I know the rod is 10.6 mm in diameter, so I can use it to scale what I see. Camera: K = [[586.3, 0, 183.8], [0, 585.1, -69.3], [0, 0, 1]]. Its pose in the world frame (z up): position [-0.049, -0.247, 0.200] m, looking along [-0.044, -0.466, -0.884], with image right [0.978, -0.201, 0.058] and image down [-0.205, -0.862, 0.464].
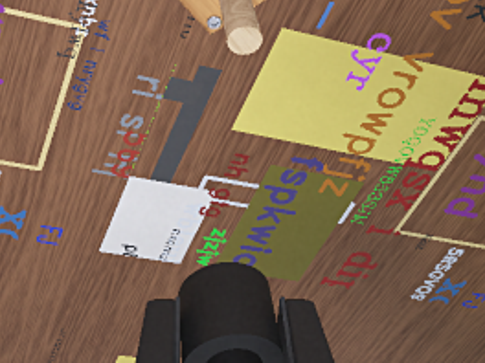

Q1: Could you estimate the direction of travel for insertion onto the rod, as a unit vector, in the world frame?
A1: [0.00, 0.00, -1.00]
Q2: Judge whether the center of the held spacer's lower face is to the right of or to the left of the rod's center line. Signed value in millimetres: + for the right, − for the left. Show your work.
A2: Leading end at (223, 292), rod at (244, 40)
Gap along the axis ≈ 64.2 mm
Pushed straight on, it lands at (199, 83)
Its miss has a component of 51.9 px to the left
Scale that way ≈ 3.28 px/mm
Offset = 51.9 / 3.28 = 15.8 mm
=> -15.8
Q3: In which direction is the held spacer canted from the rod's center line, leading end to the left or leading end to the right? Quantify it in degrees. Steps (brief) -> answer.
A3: Leading end at (223, 292)
10 mm back along its center line: (230, 341)
If it were straight, that would be at (229, 342)
The difference has a component of 0.9 px to the right
At about 5.03 px/mm, that's 0.9 / 5.03 = 0.2 mm
Its rear end leans asin(0.2 / 10) = 1° that way, so its leading end points to the left
=> left, 1 degree
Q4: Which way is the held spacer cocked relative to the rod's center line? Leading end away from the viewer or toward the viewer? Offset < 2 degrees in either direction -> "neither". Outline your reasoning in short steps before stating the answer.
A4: If it were straight, the held spacer would be seen about 60° from end-on
It's seen about 56° from end-on
Its rear end leans 60 - 56 = 4° toward the viewer, so its leading end points away from the viewer
=> away
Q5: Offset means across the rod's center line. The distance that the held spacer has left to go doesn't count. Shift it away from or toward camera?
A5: Toward
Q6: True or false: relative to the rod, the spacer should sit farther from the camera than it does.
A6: False
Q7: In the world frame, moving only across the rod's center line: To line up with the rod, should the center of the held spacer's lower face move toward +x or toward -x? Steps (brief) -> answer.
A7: Move to the right ≈ 15.8 mm, along [1.00, -0.04, 0.00]
Move away from the viewer ≈ -13.8 mm, along [-0.04, -1.00, 0.00]
x: 15.8 × 1.0 + -13.8 × -0.04 = 16.4 mm
=> +x
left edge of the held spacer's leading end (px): (178, 300)
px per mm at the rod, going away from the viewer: 2.6
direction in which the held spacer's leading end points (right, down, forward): [-0.07, -0.41, 0.91]
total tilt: 4 degrees
